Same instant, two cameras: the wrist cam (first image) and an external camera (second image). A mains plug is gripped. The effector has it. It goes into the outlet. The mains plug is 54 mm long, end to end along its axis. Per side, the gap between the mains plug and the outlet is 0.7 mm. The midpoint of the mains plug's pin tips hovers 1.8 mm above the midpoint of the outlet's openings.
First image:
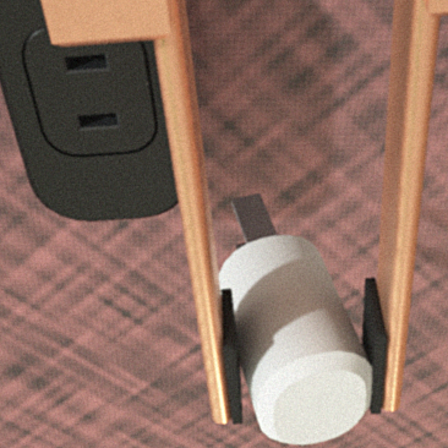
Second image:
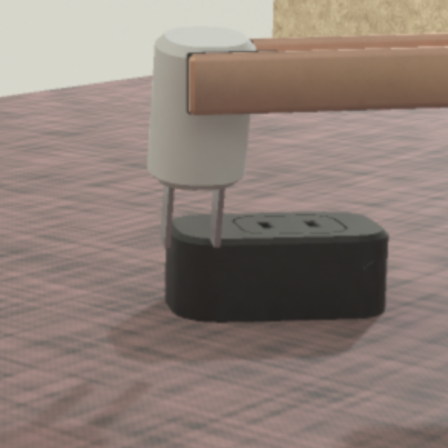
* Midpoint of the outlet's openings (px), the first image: (92, 93)

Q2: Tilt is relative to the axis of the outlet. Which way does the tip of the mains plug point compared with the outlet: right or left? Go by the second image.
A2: Left

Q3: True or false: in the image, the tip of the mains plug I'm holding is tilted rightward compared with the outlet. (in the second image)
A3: False
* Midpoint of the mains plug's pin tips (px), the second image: (189, 244)
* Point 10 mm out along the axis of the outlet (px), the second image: (290, 188)
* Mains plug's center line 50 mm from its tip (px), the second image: (204, 54)
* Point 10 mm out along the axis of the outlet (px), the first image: (88, 123)
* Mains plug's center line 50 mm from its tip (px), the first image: (312, 390)

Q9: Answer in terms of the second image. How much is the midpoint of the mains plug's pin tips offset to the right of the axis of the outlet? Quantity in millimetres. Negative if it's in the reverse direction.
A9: -25.6

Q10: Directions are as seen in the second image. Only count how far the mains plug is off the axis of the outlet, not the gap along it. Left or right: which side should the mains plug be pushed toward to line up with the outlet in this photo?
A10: right

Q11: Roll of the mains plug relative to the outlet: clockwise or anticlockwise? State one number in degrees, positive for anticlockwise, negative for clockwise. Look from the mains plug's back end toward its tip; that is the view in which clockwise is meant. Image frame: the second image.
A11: 1

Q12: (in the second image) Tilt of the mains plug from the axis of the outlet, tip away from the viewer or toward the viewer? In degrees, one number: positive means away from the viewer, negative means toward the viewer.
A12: 11

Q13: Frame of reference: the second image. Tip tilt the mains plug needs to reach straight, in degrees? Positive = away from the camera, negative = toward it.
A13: -11°
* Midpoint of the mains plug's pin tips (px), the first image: (247, 220)
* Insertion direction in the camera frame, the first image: [-0.04, -0.73, 0.68]
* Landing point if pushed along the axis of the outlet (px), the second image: (189, 250)

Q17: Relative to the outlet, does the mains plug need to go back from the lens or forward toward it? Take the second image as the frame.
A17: Back from the lens, 34.8 mm.
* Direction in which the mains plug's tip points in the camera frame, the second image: [-0.01, 0.91, 0.41]
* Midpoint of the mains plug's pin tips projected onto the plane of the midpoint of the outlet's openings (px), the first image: (247, 215)
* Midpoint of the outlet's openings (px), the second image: (289, 224)

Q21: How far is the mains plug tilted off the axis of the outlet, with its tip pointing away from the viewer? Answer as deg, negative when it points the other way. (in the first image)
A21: 2

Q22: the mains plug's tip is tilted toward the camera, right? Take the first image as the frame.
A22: no
